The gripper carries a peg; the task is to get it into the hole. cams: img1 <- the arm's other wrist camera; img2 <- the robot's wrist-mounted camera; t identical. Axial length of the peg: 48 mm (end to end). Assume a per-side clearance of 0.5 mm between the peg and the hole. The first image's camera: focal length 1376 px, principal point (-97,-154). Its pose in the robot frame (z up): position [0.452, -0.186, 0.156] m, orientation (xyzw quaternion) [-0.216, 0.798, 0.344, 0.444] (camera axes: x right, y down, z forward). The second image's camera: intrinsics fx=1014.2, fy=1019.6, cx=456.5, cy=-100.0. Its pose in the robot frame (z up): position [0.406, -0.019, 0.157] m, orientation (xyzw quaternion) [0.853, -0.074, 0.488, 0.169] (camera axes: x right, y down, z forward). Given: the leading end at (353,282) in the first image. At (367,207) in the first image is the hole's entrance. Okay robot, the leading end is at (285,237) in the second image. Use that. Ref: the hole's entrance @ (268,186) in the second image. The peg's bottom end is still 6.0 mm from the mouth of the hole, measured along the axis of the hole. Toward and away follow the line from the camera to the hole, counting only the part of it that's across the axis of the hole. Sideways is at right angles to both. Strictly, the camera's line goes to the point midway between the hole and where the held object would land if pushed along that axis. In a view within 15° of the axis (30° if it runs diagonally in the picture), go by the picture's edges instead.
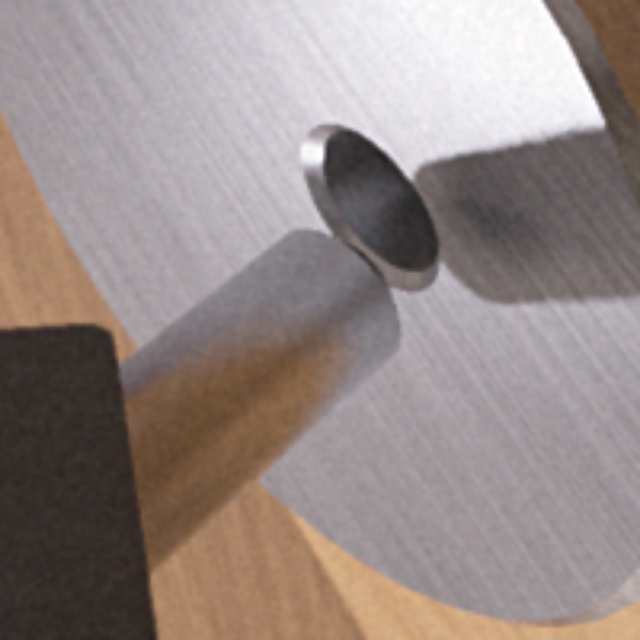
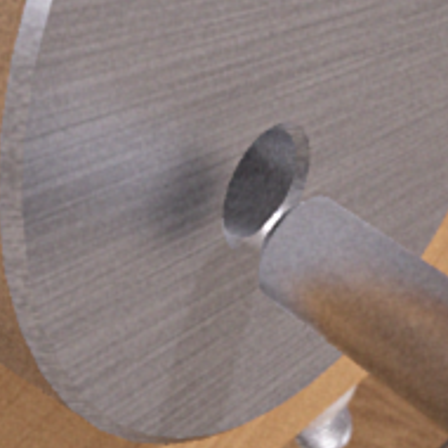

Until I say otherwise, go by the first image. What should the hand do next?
Tilt the peg's rear end 5 degrees toward the top of the picture and 6 degrees away from the viewer, pivoting on its leading end. Shift the peg 4 mm toward the top of the picture and 2 mm away from the viewer. Then slide it straight in.
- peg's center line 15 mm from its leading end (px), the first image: (217,395)
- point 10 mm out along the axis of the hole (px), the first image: (271,266)
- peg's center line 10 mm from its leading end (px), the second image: (357,288)
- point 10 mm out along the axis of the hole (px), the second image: (342,220)
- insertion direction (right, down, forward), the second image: [-0.86, -0.22, 0.47]
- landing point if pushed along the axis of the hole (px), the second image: (241,216)
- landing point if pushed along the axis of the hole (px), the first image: (411,245)
